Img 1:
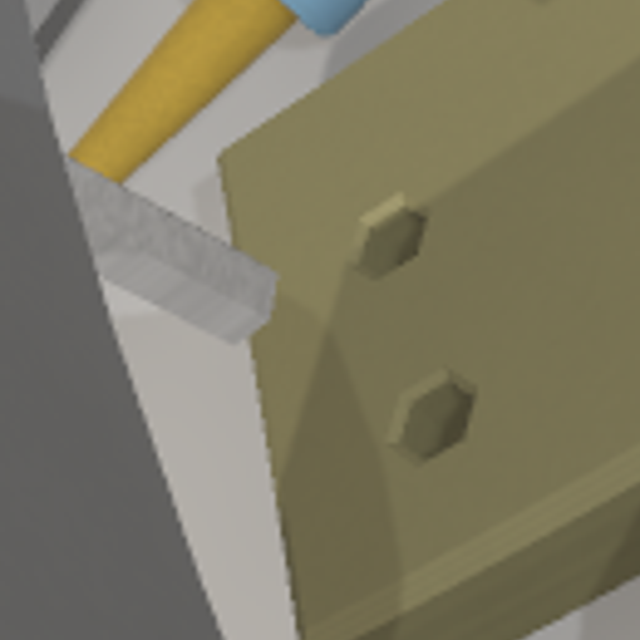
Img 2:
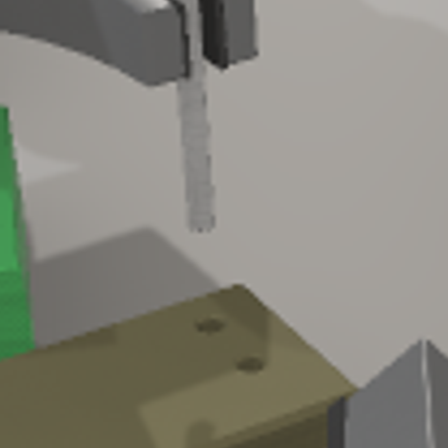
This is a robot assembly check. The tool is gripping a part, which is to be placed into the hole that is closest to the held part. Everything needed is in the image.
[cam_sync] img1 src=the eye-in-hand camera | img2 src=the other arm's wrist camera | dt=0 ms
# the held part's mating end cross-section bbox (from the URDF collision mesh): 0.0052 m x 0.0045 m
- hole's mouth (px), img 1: [431, 416]
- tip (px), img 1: [246, 302]
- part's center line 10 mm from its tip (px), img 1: [123, 238]
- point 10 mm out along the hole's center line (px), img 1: [337, 336]
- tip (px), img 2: [201, 227]
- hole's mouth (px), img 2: [211, 323]
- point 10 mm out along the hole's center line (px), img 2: [206, 275]
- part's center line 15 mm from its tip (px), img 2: [195, 143]
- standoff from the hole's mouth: 18.1 mm
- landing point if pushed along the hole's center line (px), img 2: [209, 316]
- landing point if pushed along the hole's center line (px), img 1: [425, 451]
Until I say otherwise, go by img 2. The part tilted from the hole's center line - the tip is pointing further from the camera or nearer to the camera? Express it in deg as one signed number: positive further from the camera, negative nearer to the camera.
-10
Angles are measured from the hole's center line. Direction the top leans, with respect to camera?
Away from the camera.
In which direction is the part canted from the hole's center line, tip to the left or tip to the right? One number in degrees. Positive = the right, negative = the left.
-1
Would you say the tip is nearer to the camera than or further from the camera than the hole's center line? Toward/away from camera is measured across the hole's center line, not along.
further
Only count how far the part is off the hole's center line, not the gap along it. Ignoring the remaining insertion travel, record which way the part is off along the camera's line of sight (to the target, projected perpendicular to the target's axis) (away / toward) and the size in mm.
Away, 2.4 mm
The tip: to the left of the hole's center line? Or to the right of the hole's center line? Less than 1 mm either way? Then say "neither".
neither
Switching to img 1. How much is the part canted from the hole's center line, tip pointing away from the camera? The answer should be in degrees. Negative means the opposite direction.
5
